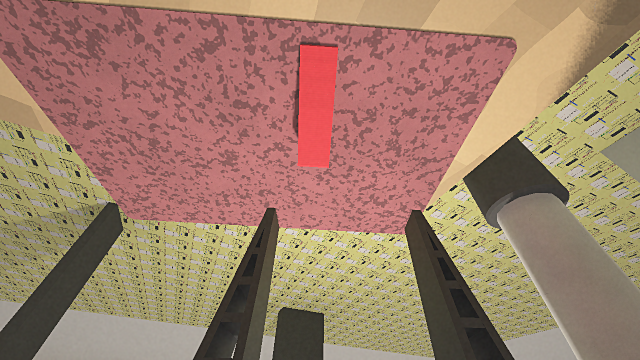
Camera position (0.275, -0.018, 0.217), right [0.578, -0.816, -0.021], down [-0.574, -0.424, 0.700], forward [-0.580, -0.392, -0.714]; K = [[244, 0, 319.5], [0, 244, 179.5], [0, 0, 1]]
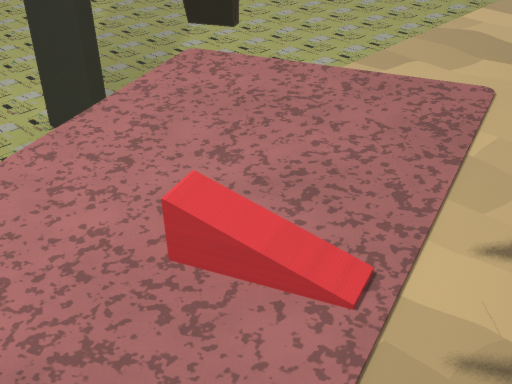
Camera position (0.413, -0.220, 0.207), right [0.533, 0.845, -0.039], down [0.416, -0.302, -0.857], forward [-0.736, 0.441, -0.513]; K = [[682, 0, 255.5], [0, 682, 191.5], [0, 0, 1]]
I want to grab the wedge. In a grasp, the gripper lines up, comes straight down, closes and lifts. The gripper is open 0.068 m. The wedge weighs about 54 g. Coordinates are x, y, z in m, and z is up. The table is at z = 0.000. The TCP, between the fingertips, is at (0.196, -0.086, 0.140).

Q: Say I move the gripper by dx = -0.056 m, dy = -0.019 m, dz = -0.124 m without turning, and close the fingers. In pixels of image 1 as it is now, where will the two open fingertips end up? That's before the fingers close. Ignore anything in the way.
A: (285, 155) and (350, 155)

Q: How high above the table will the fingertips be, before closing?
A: 0.016 m

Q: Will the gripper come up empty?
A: No

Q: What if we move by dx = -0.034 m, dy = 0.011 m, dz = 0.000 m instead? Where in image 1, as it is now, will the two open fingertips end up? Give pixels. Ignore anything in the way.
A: (233, 239) and (349, 241)

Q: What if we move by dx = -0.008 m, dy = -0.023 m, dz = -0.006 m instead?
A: (306, 230) and (420, 232)

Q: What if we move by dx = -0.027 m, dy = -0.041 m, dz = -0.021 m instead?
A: (314, 233) and (410, 235)

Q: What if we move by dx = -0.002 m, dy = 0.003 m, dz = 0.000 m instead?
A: (270, 217) and (401, 219)

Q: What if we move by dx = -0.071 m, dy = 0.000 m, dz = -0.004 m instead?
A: (230, 261) and (326, 263)

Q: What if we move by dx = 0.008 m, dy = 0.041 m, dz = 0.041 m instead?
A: (157, 264) and (372, 268)

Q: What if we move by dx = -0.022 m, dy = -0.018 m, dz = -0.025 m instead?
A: (291, 213) and (392, 214)
